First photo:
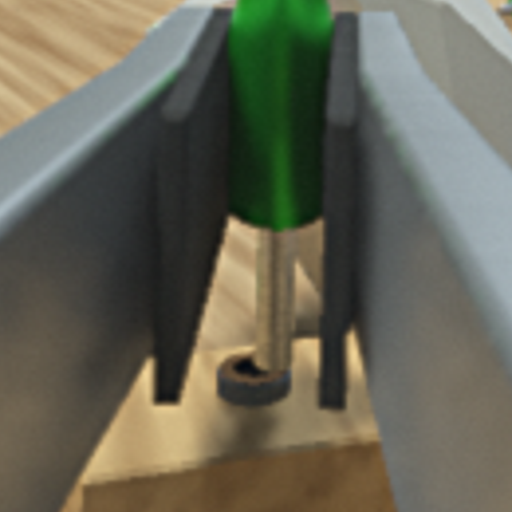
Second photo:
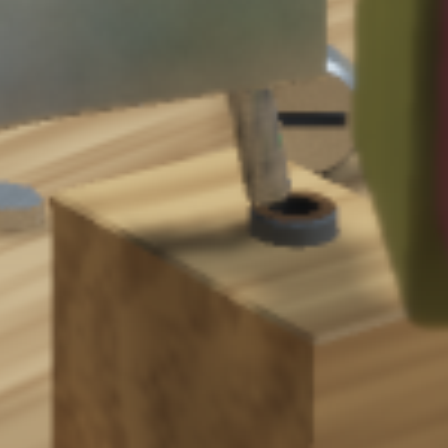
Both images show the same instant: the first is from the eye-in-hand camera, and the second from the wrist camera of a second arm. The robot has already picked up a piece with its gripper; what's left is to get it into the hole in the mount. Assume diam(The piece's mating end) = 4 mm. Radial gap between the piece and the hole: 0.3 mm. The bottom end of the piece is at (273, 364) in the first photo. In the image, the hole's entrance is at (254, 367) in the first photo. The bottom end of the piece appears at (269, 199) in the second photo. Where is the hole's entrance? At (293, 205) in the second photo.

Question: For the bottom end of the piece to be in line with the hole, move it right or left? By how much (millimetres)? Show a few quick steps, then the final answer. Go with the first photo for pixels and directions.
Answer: Tip at (273, 364), hole at (254, 367)
Gap along the axis ≈ 1.7 mm
Pushed straight in, it lands at (273, 381)
Its miss has a component of 19.6 px right
Scale that way ≈ 9.66 px/mm
Offset = 19.6 / 9.66 = 2.0 mm
Answer: 2.0 mm left
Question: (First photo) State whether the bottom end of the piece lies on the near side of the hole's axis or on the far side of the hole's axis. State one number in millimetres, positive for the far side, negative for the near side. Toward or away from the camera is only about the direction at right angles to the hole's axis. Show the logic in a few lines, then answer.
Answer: The first photo: tip at (273, 364), hole at (254, 367)
The second photo: tip at (269, 199), hole at (293, 205)
Let g be the gap along the axis, d the offset away from the first photo's camera, and s the offset to the right in the first photo
s ≈ 2.0 mm
In the first photo it looks 0.3 mm out along the axis: 0.91 g + 0.42 d = 0.3
In the second photo it looks -2.0 mm across the axis (right is positive): 0.92 d + 0.39 s = -2.0
Solving: g = 1.7 mm, d = -3.0 mm
Answer: -3.0
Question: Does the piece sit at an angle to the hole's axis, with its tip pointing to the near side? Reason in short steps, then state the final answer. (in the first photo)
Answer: If it were straight, the piece would be seen about 65° from end-on
It's seen about 54° from end-on
Its upper end leans 65 - 54 = 11° to the near side, so its tip points to the far side
Answer: No
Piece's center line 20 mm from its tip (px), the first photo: (278, 185)
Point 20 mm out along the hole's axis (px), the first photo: (260, 175)
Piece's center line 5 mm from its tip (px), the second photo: (259, 146)
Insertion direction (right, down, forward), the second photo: [0.00, 0.98, 0.22]
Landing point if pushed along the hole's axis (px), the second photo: (269, 218)
